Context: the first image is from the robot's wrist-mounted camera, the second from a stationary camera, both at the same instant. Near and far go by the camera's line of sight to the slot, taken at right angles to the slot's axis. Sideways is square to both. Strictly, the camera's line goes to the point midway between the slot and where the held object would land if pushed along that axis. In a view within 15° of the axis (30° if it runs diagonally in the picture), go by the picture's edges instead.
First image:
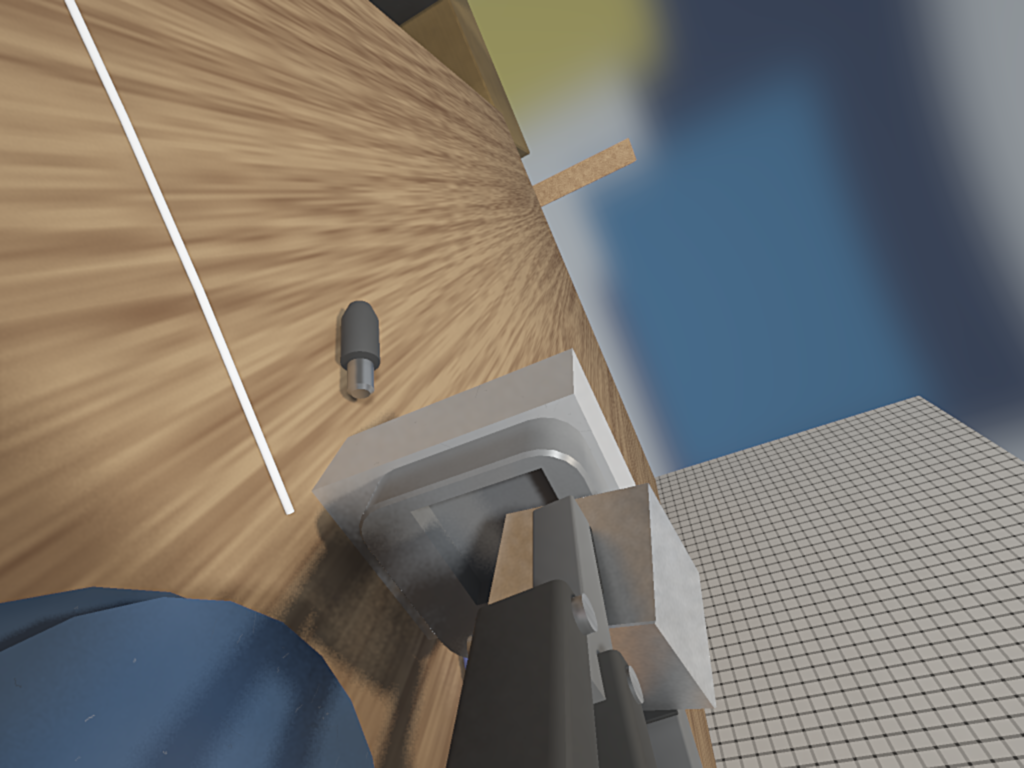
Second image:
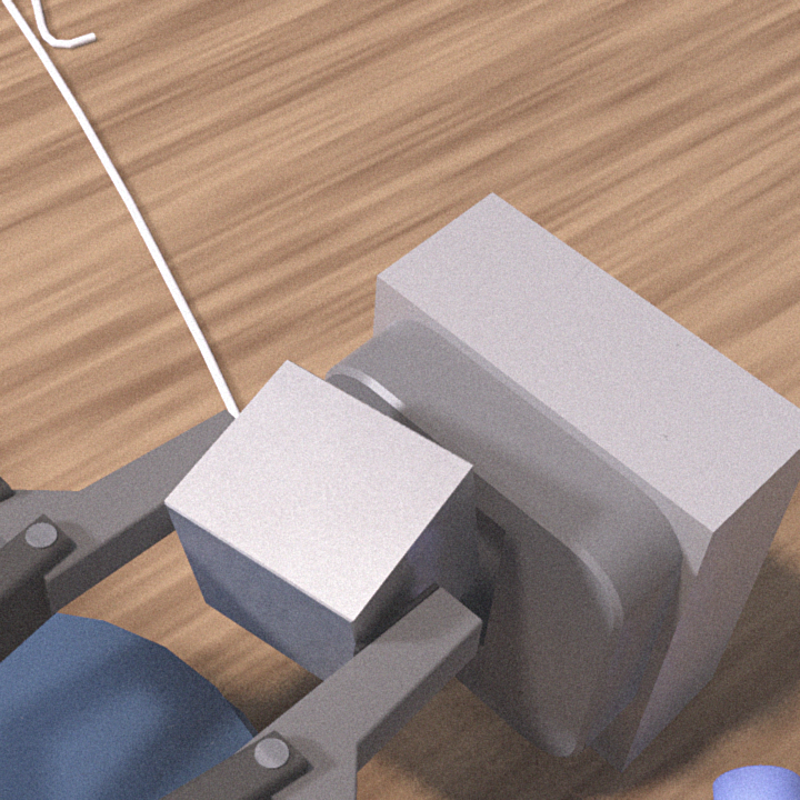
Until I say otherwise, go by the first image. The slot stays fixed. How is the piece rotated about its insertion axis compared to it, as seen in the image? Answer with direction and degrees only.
counterclockwise 2 degrees
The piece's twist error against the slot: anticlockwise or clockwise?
The twist error is anticlockwise.
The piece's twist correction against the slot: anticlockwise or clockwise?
The twist correction is clockwise.
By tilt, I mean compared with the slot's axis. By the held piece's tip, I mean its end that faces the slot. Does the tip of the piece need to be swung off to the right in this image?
No.
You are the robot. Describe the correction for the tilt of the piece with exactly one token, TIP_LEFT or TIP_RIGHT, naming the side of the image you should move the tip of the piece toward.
TIP_LEFT
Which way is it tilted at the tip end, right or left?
right
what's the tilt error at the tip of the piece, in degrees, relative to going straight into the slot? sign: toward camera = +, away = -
+12°
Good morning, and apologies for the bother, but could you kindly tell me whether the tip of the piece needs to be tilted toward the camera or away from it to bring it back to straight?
Away
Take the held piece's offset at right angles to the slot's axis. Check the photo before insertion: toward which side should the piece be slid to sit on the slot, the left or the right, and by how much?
The left, 25 mm
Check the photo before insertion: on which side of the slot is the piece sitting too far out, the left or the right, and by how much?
The right, 25 mm
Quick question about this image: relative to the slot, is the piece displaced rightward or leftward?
It's displaced rightward.
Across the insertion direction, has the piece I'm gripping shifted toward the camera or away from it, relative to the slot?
It has shifted toward the camera.
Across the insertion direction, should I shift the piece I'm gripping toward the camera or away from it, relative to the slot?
I should shift it away from the camera.
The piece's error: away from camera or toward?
Toward the camera.
